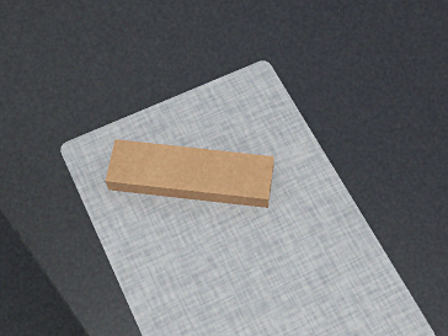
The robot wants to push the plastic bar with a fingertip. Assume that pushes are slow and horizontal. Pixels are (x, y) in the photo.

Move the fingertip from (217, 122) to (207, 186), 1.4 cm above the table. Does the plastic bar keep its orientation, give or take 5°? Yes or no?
No
